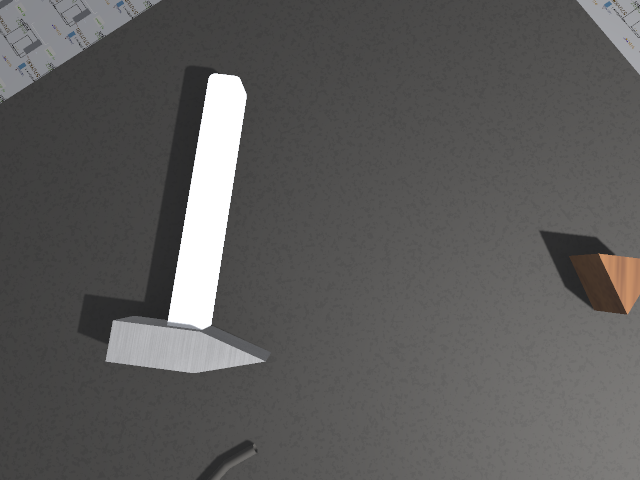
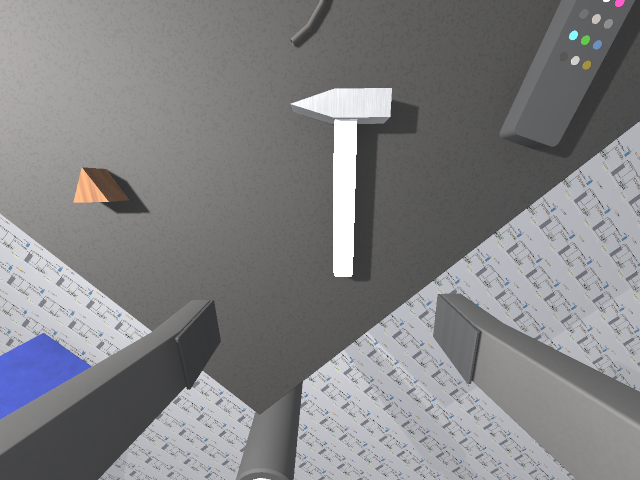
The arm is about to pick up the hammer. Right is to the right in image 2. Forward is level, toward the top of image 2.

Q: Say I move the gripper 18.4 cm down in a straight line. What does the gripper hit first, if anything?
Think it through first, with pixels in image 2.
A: Path of the gripper's tip: (325, 318) to (323, 232)
Height above the table: 16.2 cm to -2.1 cm
After 16.3 cm, a finger hits the table at (367, 226).
Answer: The table
